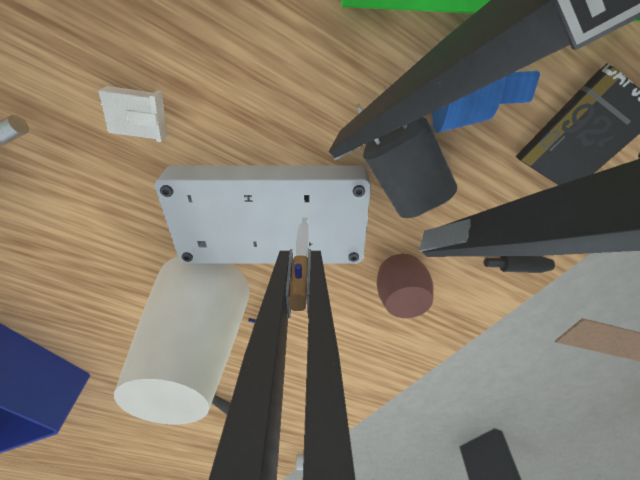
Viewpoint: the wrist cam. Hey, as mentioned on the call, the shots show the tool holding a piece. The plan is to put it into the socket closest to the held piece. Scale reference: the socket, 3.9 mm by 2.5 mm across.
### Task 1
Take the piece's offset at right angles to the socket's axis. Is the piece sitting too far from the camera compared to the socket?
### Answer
Yes
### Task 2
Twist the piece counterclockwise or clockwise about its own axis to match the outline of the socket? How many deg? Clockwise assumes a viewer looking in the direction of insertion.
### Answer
Unclear from this view: somewhere between 30 degrees clockwise and 6 degrees counterclockwise. A closer look or another angle would help.
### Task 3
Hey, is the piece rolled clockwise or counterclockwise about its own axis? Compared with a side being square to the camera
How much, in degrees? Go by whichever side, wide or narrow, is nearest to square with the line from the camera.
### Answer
Can't tell exactly from this view: somewhere between 4 degrees clockwise and 32 degrees counterclockwise. A closer look or another angle would help.
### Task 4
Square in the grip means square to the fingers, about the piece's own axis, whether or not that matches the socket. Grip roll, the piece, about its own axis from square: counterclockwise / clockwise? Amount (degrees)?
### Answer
Unclear from this view: probably between 8 degrees clockwise and 27 degrees counterclockwise. I'd look again from closer, or from another side.
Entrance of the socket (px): [306, 198]
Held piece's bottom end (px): [304, 220]
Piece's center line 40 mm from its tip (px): [298, 286]
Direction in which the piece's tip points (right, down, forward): [0.02, -0.62, 0.78]
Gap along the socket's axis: 14.0 mm
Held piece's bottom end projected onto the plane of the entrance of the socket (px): [305, 204]
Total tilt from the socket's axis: 1 degree
